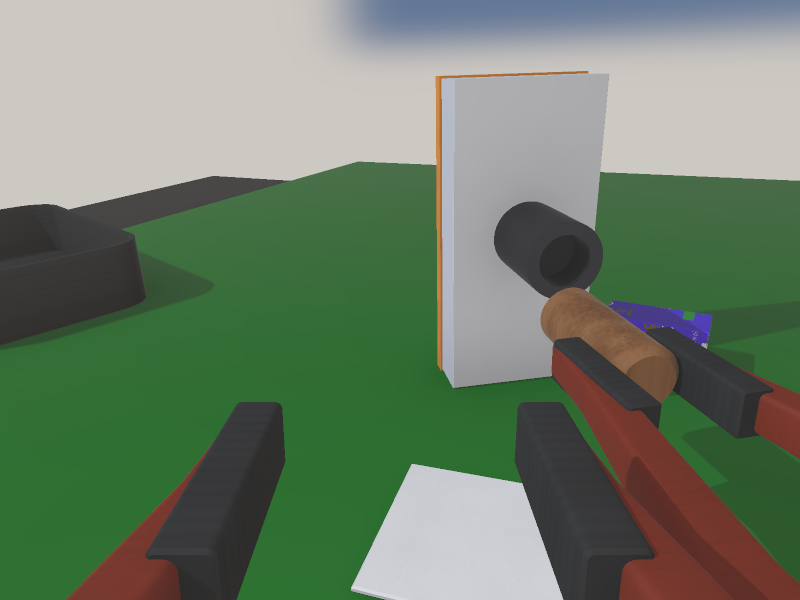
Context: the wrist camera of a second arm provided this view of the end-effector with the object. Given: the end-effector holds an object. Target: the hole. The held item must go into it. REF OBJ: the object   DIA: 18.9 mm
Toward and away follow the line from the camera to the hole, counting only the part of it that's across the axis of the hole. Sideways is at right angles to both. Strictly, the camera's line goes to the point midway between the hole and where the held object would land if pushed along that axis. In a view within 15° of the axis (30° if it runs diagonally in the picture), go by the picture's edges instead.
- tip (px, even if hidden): [566, 313]
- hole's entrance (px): [565, 261]
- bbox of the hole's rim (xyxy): [539, 234, 590, 287]
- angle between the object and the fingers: 2°
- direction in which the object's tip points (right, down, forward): [-0.18, -0.35, 0.92]
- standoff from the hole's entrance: 24.8 mm
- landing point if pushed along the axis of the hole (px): [535, 287]

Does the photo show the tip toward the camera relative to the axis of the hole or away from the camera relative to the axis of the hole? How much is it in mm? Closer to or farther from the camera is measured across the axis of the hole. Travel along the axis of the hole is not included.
toward, 2.7 mm

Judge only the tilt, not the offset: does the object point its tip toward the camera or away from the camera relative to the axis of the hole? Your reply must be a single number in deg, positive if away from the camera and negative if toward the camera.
0
